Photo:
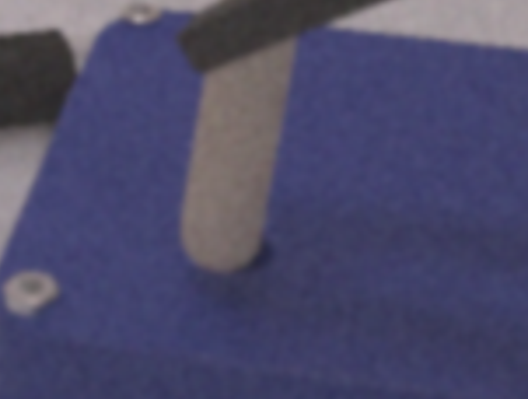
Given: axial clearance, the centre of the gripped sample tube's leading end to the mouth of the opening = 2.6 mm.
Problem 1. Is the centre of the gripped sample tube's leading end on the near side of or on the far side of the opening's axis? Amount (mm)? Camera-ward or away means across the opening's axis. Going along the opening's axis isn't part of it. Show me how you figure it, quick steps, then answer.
Tip at (215, 262), opening at (229, 247)
Gap along the axis ≈ 2.6 mm
Pushed straight in, it lands at (214, 283)
Its miss has a component of 36.9 px to the near side
Scale that way ≈ 5.05 px/mm
Offset = 36.9 / 5.05 = 7.3 mm
Answer: Near side, 7.3 mm

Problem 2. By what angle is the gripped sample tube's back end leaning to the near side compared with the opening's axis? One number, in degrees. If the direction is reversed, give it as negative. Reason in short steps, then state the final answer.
If it were straight, the gripped sample tube would be seen about 57° from end-on
It's seen about 55° from end-on
Its back end leans 57 - 55 = 2° to the near side, so its tip points to the far side
Answer: 2

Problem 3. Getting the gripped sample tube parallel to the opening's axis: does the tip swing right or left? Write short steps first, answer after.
Tip at (215, 262)
20 mm back along its center line: (242, 105)
If it were straight, that would be at (223, 99)
The difference has a component of 19.4 px right
At about 9.57 px/mm, that's 19.4 / 9.57 = 2.0 mm
Its back end leans asin(2.0 / 20) = 6° that way, so its tip points left
Answer: Right

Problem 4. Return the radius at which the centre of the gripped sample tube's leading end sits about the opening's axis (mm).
7.5 mm
